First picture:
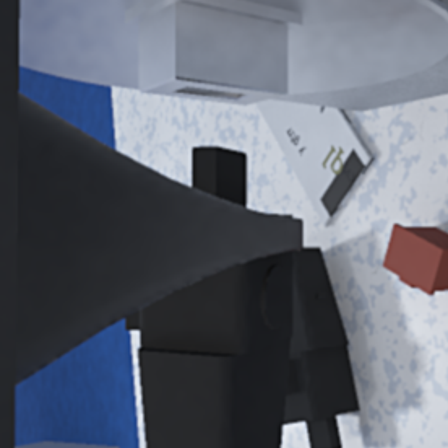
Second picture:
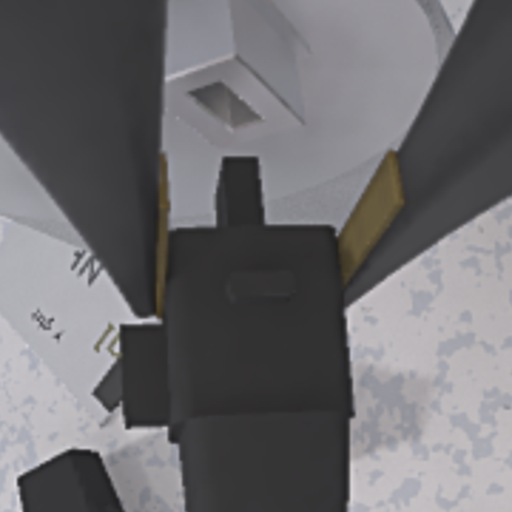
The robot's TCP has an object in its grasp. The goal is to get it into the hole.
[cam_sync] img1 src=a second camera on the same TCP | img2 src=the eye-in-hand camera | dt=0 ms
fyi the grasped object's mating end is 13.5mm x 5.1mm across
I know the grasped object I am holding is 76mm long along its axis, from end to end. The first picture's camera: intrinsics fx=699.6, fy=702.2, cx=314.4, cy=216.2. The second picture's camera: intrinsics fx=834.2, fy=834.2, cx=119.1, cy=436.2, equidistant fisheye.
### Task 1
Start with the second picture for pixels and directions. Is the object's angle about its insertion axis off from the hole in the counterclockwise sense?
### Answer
No.
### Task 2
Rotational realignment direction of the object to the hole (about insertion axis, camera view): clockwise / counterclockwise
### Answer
counterclockwise
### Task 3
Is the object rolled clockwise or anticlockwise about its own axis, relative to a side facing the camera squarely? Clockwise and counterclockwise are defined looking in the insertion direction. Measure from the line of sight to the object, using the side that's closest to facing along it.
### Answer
Clockwise
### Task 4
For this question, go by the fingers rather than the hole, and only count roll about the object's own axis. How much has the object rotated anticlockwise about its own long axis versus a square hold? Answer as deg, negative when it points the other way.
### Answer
0
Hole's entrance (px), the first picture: [214, 93]
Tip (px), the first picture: [220, 149]
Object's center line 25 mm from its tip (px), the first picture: [219, 279]
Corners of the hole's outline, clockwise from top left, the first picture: [175, 91], [188, 87], [251, 95], [237, 99]
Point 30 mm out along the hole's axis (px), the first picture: [213, 250]
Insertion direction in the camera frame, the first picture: [0.00, -1.00, 0.02]
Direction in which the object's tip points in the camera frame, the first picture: [0.00, -1.00, 0.01]
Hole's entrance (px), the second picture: [226, 107]
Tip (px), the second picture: [235, 176]
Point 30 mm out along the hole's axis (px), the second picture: [245, 301]
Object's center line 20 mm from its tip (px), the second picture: [246, 309]
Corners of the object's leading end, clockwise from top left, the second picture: [222, 157], [257, 156], [246, 193], [215, 194]
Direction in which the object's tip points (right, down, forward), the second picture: [-0.04, -0.99, 0.13]
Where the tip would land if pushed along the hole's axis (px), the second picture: [228, 113]
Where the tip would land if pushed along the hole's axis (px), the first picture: [220, 95]
